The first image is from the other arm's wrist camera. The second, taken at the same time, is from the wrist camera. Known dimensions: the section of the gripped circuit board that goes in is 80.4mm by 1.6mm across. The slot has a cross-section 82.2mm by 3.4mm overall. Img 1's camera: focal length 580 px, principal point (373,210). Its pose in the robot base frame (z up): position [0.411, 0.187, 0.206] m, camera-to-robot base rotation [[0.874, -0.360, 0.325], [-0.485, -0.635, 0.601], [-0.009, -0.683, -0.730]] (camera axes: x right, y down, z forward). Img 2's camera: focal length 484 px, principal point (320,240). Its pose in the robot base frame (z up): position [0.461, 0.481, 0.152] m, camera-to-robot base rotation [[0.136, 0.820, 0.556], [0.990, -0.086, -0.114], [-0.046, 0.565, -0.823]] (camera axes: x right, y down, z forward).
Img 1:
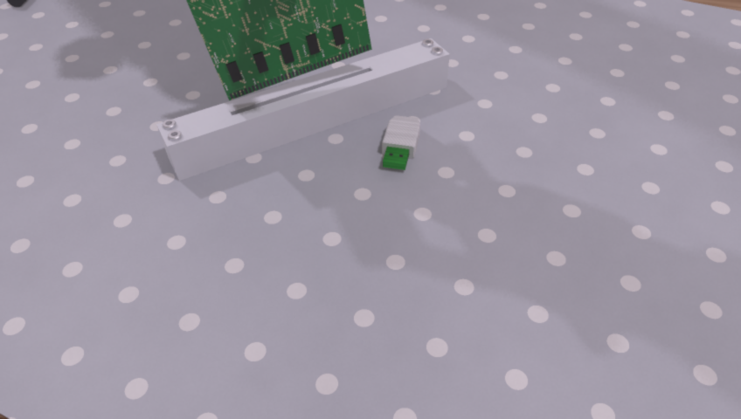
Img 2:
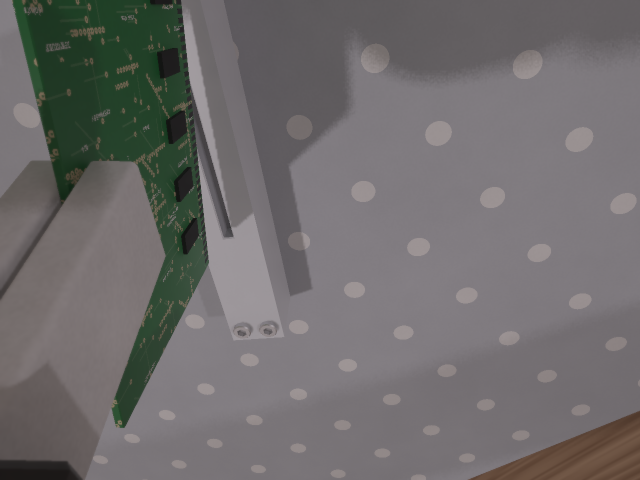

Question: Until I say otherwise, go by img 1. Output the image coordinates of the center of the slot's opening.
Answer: (304,89)
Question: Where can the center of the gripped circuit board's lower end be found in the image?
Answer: (301,74)
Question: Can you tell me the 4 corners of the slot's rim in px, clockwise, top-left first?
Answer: (230,111), (369,67), (372,70), (232,114)
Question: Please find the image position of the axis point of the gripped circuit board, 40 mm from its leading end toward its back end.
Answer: (281,5)
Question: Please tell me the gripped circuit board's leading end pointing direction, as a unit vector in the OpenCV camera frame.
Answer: [0.15, 0.64, 0.75]
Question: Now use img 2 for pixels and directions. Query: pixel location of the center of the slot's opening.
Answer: (193,116)
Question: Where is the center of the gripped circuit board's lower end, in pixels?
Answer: (192,129)
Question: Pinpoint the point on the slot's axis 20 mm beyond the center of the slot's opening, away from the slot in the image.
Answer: (171,145)
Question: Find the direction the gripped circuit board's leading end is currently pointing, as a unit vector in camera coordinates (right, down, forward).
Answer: [0.04, -0.44, 0.90]
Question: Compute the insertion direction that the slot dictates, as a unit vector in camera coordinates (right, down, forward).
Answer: [0.05, -0.57, 0.82]
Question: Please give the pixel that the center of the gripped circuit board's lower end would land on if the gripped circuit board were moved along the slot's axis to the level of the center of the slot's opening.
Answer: (200,117)
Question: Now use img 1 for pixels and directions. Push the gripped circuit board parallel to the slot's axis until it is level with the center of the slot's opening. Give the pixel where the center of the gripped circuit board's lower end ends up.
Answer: (303,87)
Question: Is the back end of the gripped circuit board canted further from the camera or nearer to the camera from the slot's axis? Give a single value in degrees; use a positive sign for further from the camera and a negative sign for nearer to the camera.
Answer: -2
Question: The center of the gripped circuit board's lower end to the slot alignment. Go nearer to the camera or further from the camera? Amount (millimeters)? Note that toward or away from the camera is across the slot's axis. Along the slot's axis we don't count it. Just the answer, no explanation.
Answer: Nearer, 2.0 mm
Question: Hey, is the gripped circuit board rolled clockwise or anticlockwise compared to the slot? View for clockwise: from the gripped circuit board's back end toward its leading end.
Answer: Clockwise
